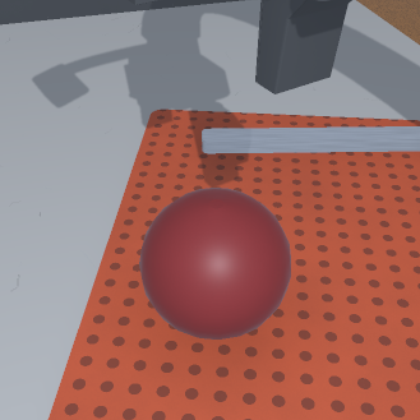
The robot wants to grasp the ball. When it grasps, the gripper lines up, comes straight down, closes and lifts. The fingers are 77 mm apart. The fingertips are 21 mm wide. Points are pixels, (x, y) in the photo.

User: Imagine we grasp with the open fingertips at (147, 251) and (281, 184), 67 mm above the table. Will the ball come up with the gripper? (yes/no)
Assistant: no
